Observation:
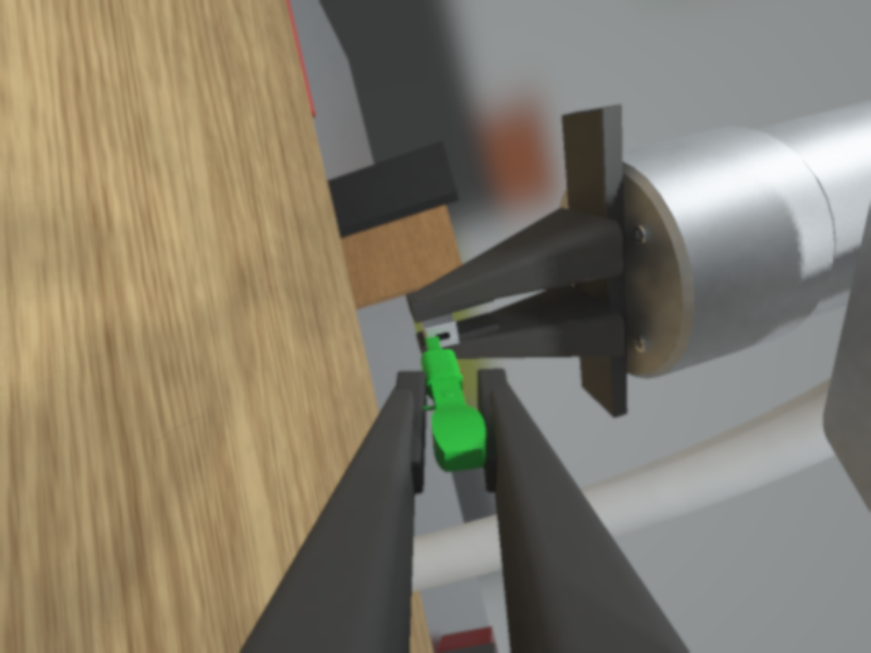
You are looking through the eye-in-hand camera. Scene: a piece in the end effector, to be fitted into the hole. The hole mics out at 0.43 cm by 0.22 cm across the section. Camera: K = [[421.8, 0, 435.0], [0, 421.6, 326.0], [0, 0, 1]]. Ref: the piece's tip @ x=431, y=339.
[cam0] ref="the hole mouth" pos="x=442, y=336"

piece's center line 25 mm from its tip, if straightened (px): x=447, y=384
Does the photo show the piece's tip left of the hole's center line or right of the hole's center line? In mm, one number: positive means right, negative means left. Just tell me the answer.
-3.1
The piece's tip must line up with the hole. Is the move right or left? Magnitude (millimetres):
3.1 mm right
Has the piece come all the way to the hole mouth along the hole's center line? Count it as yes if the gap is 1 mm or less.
yes
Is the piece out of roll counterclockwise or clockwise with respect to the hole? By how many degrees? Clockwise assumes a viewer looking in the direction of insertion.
Hard to tell from this view: somewhere between 21° clockwise and 7° counterclockwise. A closer look or another angle would help.
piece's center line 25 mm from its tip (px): x=444, y=385
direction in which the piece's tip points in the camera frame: [-0.12, -0.40, 0.91]
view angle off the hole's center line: 26°
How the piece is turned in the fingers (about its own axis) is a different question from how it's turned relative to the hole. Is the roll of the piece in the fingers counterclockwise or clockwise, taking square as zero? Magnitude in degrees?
Hard to tell from this view: probably between 3° clockwise and 25° counterclockwise. A closer look or another angle would help.
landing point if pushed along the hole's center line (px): x=431, y=339
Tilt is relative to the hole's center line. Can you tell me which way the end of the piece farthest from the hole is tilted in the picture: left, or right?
Left
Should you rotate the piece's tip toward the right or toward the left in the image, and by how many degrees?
Toward the left, 2°
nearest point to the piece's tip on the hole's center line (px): x=442, y=337
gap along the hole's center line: 0.2 mm
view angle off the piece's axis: 26°
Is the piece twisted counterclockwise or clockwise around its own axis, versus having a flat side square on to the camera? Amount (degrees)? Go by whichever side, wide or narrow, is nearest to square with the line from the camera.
Hard to tell from this view: probably between 28° clockwise and 0°. A closer look or another angle would help.
